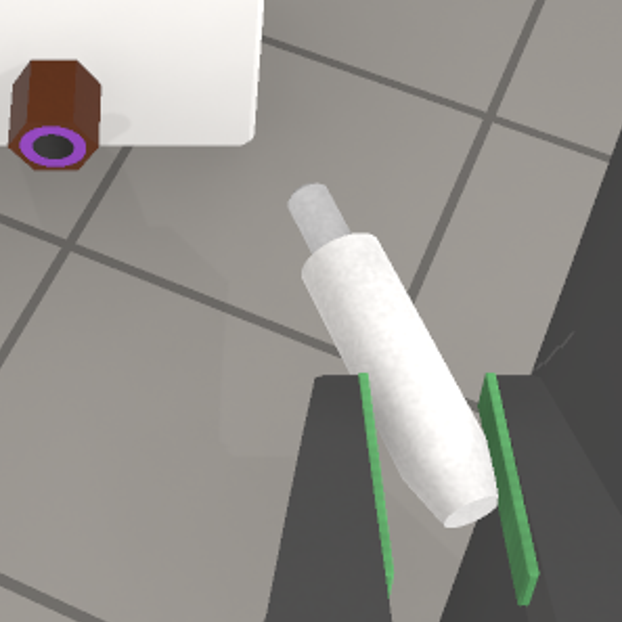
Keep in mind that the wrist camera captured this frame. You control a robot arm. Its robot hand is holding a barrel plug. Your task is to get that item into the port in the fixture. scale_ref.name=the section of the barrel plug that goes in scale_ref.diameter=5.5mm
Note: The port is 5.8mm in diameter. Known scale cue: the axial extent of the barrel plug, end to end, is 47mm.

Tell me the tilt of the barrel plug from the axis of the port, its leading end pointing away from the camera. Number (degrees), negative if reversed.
2
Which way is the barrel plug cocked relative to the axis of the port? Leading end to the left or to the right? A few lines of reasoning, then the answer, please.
Leading end at (305, 193)
30 mm back along its center line: (406, 387)
If it were straight, that would be at (317, 405)
The difference has a component of 89.6 px to the right
At about 8.6 px/mm, that's 89.6 / 8.6 = 10.4 mm
Its back end leans asin(10.4 / 30) = 20° that way, so its leading end points to the left
Final answer: Left
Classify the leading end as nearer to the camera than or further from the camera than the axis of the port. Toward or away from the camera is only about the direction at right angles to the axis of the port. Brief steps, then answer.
Leading end at (305, 193), port at (53, 146)
Gap along the axis ≈ 14.2 mm
Pushed straight in, it lands at (300, 105)
Its miss has a component of 42.5 px nearer to the camera
Scale that way ≈ 4.56 px/mm
Offset = 42.5 / 4.56 = 9.3 mm
Final answer: Nearer
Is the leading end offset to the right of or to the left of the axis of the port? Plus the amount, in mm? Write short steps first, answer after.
Leading end at (305, 193), port at (53, 146)
Gap along the axis ≈ 14.2 mm
Pushed straight in, it lands at (300, 105)
Its miss has a component of 246.6 px to the right
Scale that way ≈ 7.36 px/mm
Offset = 246.6 / 7.36 = 33.5 mm
Final answer: Right, 33.5 mm
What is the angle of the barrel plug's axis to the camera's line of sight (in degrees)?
58°
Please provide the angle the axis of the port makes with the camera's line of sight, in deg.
53°
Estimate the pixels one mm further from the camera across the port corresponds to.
4.4
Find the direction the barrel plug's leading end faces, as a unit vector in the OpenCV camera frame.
[-0.35, -0.79, 0.51]
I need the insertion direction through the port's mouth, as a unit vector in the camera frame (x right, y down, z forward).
[0.00, -0.86, 0.51]
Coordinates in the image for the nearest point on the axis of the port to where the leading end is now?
(47, 232)
